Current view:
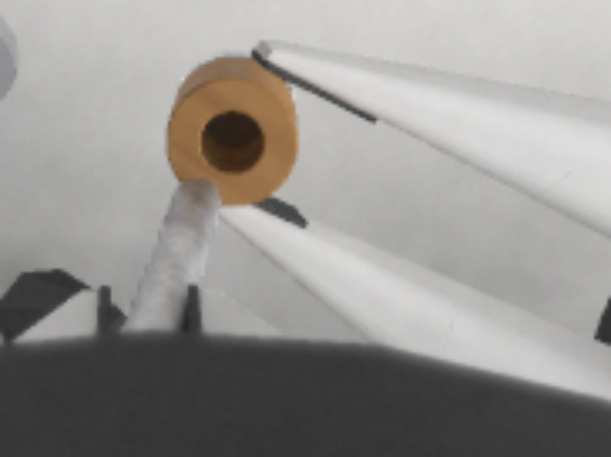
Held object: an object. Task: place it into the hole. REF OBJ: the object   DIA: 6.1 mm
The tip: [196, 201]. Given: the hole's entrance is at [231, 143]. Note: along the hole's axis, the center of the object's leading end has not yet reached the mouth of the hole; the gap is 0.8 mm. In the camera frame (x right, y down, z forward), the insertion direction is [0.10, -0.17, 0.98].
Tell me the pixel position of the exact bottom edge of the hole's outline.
[231, 174]

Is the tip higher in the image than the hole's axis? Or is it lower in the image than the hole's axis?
Lower

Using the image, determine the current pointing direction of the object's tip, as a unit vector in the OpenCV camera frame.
[0.14, -0.19, 0.97]

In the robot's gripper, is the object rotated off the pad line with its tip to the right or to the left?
Right

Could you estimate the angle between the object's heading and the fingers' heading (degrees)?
7°

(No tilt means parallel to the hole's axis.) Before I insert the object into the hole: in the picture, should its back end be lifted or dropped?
Lifted

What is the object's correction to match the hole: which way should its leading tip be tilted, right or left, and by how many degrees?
Left, 3 degrees

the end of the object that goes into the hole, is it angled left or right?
right

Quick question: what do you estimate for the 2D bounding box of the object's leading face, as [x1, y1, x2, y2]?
[172, 177, 220, 224]

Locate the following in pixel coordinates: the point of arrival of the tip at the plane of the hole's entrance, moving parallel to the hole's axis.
[196, 199]

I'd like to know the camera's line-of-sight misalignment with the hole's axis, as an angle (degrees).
12°

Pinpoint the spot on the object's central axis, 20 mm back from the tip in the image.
[181, 247]
